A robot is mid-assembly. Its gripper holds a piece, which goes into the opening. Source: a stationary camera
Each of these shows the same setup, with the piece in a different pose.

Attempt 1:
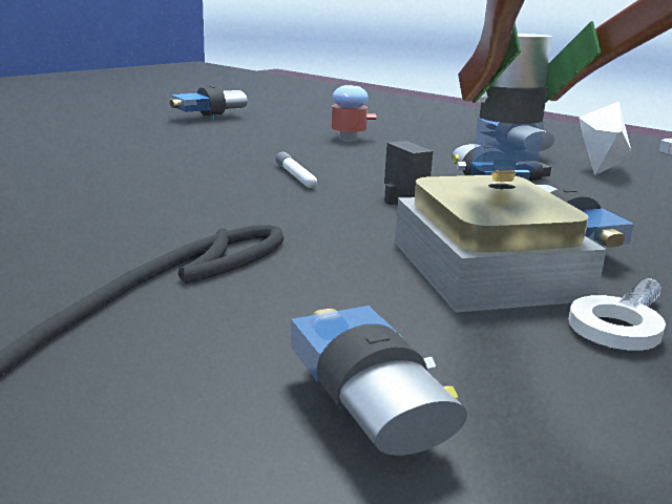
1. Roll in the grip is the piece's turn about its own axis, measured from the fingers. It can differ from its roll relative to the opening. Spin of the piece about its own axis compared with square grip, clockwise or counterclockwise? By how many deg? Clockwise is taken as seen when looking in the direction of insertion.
0°
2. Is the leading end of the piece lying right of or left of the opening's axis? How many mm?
0 mm
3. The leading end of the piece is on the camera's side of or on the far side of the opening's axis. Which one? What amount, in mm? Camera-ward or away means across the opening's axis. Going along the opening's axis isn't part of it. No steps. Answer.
0 mm
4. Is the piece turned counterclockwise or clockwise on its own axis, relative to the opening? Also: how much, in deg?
0°
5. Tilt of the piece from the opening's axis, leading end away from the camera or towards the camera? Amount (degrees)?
0°
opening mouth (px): (501, 186)
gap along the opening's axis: 3 mm

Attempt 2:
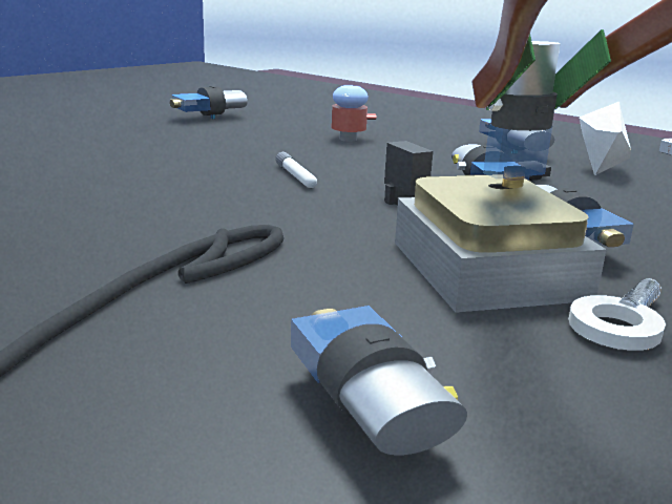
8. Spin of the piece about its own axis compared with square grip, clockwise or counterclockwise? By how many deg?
counterclockwise, 12°
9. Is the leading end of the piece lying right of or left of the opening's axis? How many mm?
right, 5 mm
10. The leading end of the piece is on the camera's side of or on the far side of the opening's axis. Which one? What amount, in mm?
far side, 2 mm
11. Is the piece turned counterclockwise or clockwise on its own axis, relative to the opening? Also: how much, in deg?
counterclockwise, 11°
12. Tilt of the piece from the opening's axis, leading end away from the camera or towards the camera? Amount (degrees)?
0°
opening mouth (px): (501, 186)
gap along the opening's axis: 0 mm

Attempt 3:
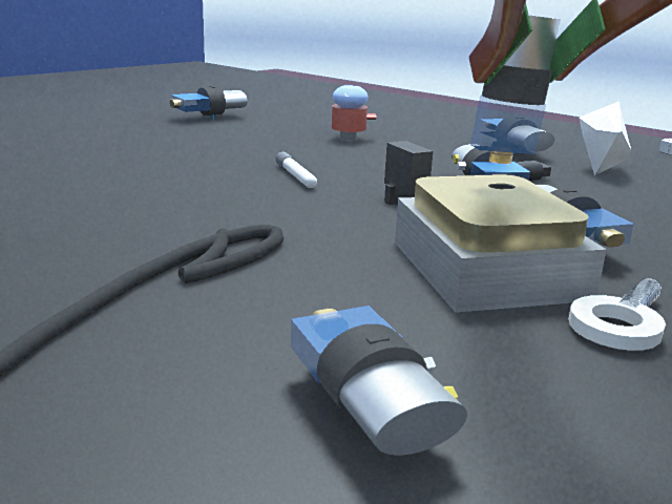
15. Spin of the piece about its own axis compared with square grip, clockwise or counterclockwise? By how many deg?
0°
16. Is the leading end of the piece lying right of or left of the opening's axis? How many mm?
left, 2 mm
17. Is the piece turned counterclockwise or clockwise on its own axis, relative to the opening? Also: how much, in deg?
0°
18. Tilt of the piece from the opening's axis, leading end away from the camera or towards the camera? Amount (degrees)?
towards, 2°
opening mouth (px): (501, 186)
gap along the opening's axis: 12 mm

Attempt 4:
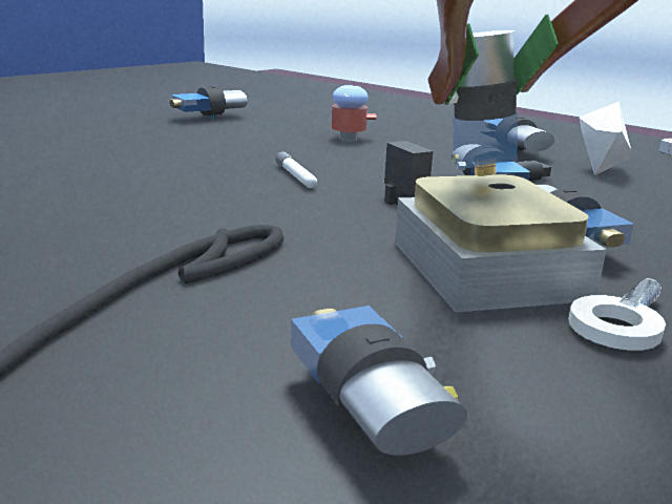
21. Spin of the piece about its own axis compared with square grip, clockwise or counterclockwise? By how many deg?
0°
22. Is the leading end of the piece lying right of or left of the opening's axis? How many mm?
left, 9 mm
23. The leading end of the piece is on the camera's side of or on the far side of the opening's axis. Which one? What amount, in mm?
far side, 9 mm
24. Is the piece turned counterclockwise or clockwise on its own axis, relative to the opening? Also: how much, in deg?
0°
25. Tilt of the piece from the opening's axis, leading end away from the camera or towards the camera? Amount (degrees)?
away, 3°
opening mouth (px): (501, 186)
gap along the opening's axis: 3 mm

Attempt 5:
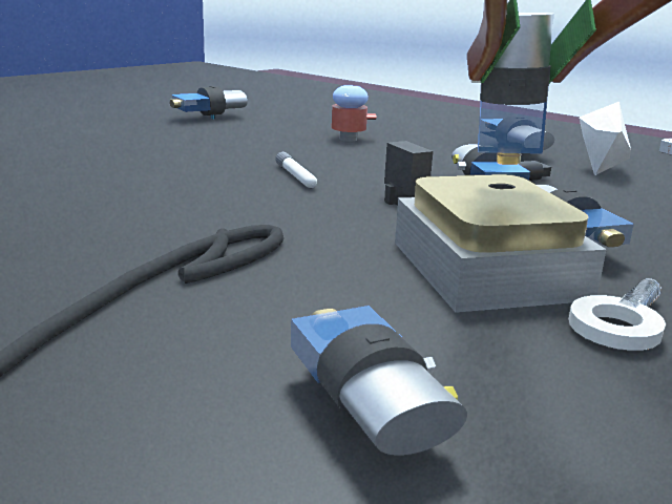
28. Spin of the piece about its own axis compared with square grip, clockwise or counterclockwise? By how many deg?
clockwise, 16°
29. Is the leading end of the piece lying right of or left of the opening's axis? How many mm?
right, 2 mm
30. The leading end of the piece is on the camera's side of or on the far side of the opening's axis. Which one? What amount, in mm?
camera's side, 2 mm
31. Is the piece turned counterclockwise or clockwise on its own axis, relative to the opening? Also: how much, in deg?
clockwise, 23°
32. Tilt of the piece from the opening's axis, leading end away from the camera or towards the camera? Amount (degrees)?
away, 2°
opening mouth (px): (501, 186)
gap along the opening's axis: 12 mm

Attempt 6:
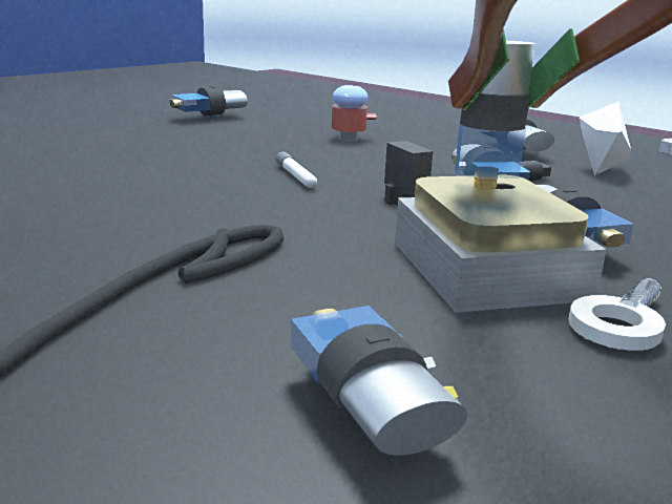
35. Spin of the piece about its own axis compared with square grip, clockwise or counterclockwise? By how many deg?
clockwise, 14°
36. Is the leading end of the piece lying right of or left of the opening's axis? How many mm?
left, 8 mm
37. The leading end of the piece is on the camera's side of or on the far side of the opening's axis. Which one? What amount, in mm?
camera's side, 5 mm
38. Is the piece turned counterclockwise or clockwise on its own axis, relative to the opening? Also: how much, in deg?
clockwise, 14°
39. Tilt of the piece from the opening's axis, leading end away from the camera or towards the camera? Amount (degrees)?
0°
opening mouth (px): (501, 186)
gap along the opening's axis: 0 mm

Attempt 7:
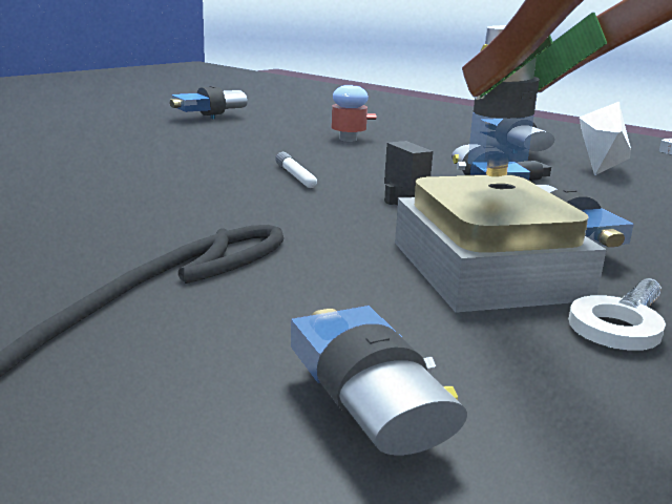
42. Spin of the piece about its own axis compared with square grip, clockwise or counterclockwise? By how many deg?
0°
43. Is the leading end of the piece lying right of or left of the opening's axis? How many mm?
left, 3 mm
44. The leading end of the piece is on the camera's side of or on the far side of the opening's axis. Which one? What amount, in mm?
camera's side, 4 mm
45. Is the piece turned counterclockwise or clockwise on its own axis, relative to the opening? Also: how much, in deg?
counterclockwise, 19°
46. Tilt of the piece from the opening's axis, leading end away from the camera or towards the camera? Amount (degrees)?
away, 2°
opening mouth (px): (501, 186)
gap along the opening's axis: 7 mm

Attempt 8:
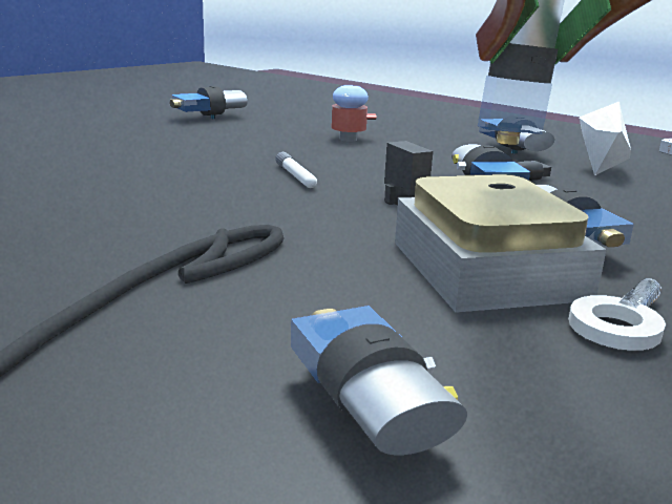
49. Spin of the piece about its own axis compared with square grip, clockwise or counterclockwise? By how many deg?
counterclockwise, 3°
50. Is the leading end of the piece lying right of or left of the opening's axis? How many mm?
0 mm
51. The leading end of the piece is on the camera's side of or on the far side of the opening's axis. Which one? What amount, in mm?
far side, 3 mm
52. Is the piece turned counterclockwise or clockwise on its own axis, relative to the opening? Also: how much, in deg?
counterclockwise, 2°
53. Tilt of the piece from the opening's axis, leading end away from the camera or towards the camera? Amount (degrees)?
towards, 5°
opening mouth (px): (501, 186)
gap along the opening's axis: 21 mm
